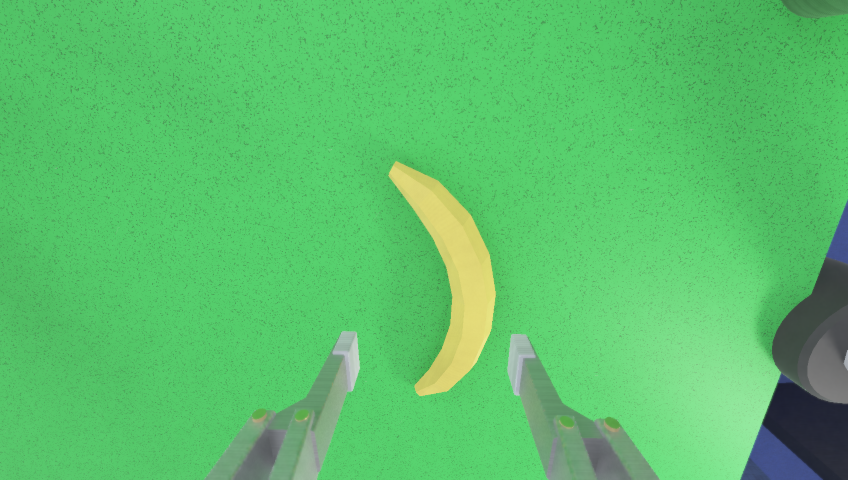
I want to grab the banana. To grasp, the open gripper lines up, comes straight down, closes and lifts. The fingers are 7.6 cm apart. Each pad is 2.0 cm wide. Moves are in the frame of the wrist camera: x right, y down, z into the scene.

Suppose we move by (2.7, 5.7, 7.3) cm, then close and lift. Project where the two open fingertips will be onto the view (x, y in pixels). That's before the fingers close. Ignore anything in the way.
(415, 392) and (518, 394)

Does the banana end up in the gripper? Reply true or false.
false
